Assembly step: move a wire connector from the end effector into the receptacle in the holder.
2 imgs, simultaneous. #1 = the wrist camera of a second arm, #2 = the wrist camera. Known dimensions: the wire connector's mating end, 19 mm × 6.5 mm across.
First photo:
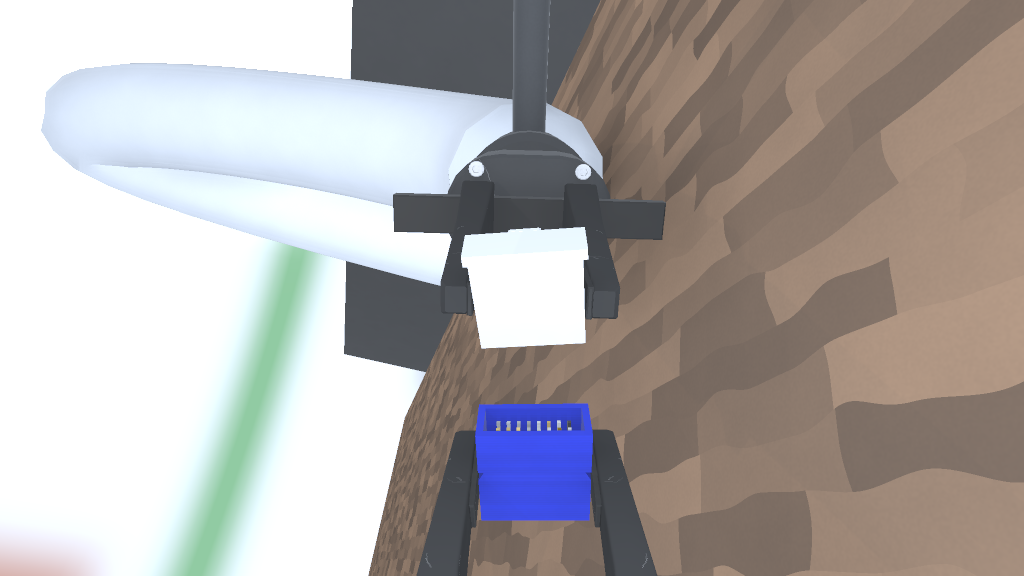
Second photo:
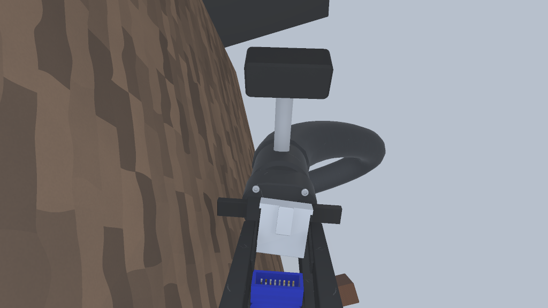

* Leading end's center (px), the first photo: (533,335)
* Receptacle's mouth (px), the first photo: (533,419)
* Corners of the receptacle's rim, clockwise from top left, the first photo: (485,408), (581,407), (584,430), (483,431)
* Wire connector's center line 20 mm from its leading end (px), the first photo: (524,244)
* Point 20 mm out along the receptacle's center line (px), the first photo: (532,330)
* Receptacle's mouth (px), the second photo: (277,279)
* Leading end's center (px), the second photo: (279,251)
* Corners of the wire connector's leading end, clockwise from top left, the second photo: (257,244), (302,250), (303,258), (255,252)
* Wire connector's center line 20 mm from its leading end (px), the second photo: (286,204)
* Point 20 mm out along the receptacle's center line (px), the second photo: (280,241)
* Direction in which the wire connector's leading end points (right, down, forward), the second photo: [-0.12, 0.98, 0.18]
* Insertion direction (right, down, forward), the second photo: [-0.06, 0.93, 0.36]
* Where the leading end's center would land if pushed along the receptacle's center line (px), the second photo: (277,284)
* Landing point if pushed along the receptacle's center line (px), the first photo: (534,409)

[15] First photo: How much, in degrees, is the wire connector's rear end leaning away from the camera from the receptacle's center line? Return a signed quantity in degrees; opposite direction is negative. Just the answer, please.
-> -11

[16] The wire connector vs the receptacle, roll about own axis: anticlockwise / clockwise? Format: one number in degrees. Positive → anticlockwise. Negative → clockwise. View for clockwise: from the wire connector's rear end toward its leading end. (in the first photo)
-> -1

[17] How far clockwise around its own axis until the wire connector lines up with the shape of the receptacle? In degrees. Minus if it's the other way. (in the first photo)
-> -1

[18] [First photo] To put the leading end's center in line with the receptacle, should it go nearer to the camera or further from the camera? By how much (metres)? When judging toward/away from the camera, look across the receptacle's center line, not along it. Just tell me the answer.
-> Nearer, 0.0030 m

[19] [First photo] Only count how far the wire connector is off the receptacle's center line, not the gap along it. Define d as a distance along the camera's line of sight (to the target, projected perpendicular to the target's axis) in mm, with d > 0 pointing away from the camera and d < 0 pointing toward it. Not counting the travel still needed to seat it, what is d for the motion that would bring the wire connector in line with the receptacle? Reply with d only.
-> -3.0

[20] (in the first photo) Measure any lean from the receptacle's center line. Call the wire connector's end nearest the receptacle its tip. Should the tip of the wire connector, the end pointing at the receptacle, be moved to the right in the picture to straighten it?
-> No

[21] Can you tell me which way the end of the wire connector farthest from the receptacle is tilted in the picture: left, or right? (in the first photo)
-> Left

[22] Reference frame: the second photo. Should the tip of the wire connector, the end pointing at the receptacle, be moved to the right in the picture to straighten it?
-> Yes

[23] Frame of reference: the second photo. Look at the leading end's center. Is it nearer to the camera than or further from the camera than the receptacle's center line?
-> Nearer

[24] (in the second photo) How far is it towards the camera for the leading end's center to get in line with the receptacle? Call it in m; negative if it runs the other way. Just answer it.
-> -0.0030
